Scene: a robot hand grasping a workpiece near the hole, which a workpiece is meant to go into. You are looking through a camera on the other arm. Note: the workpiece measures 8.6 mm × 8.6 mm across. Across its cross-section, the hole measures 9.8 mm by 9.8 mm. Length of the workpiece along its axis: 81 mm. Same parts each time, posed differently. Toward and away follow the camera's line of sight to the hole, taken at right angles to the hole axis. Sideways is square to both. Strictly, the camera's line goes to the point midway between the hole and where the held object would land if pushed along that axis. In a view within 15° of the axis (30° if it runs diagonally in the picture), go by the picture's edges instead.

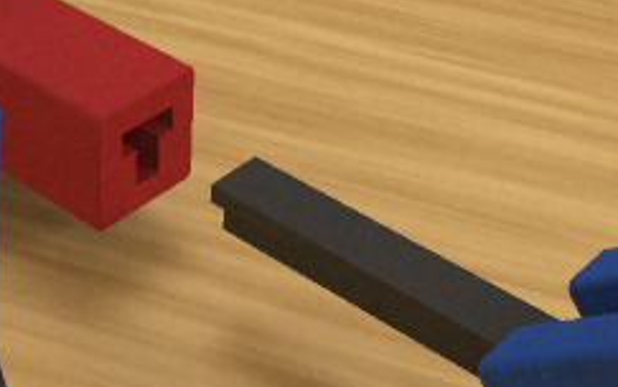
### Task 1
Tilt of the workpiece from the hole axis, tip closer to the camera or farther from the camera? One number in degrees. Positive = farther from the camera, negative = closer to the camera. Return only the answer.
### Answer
0

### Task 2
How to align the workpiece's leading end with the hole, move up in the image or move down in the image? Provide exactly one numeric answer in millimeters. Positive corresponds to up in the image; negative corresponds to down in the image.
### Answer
0.0

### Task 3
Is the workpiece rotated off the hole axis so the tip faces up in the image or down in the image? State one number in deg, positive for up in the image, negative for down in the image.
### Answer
0

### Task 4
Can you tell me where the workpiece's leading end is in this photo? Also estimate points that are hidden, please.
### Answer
(232, 197)

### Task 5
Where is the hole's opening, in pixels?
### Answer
(147, 149)

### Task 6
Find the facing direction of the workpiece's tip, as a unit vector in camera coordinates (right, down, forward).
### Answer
[-0.74, -0.34, 0.58]

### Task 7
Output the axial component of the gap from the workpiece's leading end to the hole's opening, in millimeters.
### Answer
15.0 mm

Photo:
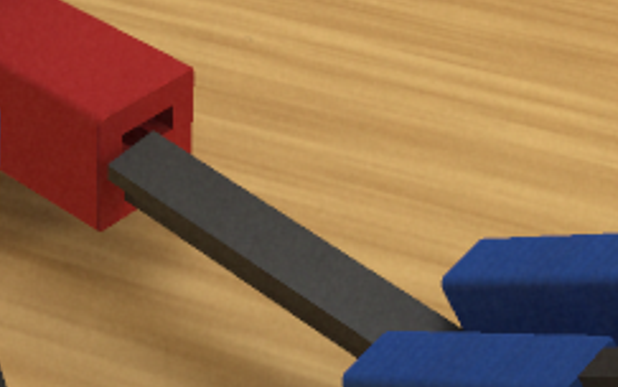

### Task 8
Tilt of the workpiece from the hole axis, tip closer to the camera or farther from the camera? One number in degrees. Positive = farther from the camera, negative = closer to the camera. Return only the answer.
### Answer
-3

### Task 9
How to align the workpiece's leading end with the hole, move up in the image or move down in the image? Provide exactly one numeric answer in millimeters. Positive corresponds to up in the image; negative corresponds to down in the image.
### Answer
3.5

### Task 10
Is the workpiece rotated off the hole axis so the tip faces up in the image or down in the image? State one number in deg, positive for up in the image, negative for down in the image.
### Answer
3

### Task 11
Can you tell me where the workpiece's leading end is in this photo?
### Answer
(131, 170)

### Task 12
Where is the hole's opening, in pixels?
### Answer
(147, 149)

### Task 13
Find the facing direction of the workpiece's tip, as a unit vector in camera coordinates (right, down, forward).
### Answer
[-0.74, -0.41, 0.54]

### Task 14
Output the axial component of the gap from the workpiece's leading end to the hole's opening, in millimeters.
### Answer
1.8 mm

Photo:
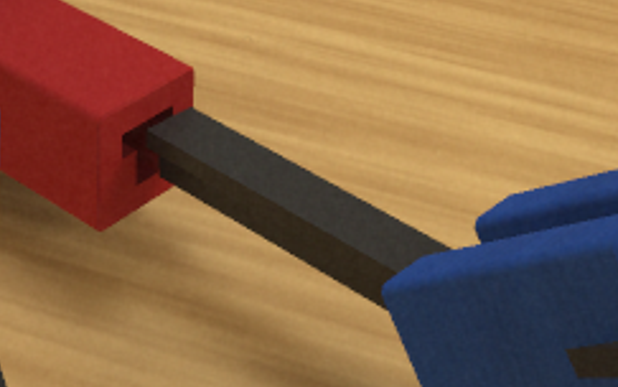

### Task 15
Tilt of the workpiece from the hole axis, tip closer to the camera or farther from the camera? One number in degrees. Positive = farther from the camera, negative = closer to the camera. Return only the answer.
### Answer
1

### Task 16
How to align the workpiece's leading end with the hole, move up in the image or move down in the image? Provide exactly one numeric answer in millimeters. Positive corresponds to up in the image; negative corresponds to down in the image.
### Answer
-1.8

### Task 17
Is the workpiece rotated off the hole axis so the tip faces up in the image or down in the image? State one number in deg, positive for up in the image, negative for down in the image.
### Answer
1

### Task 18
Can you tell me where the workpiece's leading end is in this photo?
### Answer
(167, 145)

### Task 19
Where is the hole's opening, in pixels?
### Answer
(147, 149)

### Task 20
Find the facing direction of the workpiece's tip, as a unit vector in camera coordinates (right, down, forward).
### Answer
[-0.73, -0.34, 0.60]

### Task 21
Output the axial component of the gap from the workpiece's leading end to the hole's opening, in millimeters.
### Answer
1.2 mm

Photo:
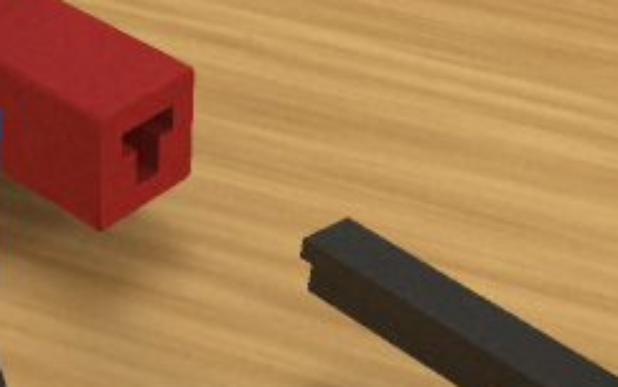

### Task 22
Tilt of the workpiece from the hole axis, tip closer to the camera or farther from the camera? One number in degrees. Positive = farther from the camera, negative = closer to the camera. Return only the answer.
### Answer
2

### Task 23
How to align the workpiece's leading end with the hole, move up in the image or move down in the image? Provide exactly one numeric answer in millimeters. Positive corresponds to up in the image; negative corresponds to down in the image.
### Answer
1.1

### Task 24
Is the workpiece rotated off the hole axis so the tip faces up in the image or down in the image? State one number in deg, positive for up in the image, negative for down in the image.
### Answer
2

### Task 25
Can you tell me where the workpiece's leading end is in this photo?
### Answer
(320, 256)

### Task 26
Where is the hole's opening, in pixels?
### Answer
(147, 149)

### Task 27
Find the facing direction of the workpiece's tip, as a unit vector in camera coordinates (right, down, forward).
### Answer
[-0.71, -0.36, 0.61]

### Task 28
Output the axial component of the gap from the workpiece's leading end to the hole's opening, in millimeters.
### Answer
29.7 mm

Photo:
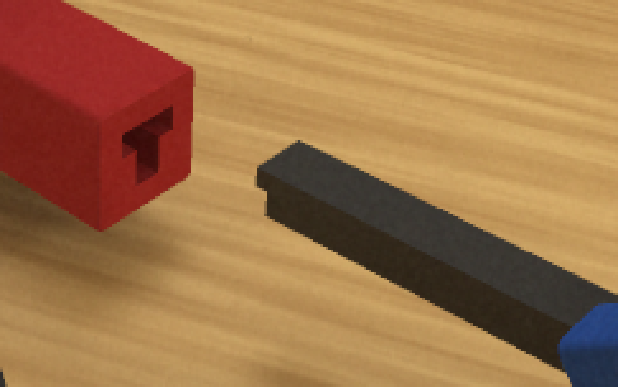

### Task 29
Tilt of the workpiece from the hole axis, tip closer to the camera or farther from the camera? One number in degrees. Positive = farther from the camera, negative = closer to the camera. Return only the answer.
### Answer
-2

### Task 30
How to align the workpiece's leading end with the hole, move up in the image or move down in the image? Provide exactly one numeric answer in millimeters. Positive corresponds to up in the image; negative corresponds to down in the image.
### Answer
-4.3

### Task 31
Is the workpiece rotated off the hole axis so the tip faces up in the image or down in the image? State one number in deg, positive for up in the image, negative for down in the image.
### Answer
-1

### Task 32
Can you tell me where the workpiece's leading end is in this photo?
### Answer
(275, 182)

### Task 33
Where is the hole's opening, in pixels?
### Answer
(147, 149)

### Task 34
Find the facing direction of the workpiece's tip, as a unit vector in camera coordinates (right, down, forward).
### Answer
[-0.77, -0.33, 0.55]

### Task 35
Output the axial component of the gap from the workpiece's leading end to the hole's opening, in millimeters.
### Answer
21.7 mm

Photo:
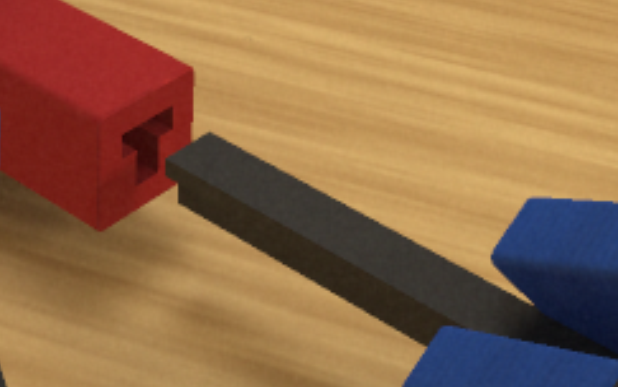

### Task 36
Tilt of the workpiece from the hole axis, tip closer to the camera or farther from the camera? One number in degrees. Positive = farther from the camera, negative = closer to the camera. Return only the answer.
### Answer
0

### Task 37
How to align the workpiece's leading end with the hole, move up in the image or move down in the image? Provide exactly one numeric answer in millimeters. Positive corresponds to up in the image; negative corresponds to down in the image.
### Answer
0.0

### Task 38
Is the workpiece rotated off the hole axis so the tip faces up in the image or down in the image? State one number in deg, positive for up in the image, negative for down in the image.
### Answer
0

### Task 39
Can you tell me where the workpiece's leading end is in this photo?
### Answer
(186, 171)

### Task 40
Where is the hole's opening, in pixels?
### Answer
(147, 149)

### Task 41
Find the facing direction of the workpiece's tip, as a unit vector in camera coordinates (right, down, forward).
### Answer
[-0.74, -0.34, 0.58]

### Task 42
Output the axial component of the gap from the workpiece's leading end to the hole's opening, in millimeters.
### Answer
7.2 mm

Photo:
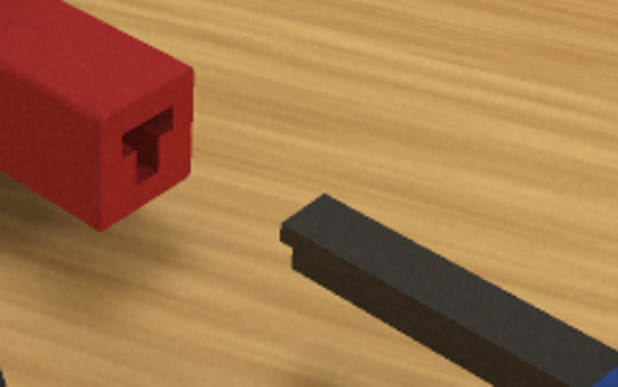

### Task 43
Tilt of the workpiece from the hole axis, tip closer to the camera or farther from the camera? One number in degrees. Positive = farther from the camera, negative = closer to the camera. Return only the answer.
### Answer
0

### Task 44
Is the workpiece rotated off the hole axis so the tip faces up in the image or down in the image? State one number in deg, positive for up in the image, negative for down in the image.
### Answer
0

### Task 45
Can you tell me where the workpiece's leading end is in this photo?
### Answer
(300, 235)

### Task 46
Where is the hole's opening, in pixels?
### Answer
(147, 149)

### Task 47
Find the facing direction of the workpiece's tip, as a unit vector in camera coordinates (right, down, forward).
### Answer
[-0.74, -0.34, 0.58]

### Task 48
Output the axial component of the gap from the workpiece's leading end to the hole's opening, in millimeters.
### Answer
26.1 mm

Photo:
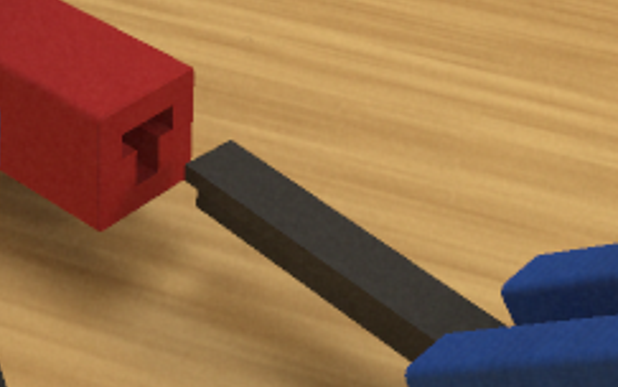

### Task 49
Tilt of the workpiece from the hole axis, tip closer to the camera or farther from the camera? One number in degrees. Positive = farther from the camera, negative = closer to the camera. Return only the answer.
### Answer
1

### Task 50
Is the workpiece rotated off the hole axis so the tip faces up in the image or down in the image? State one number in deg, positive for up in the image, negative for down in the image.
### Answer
5

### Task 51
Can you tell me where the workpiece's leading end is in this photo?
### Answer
(206, 176)

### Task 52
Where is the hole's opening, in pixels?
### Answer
(147, 149)

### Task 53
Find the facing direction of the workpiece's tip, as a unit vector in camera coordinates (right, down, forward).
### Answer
[-0.69, -0.41, 0.60]

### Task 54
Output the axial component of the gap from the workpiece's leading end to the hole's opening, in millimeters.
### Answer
6.4 mm
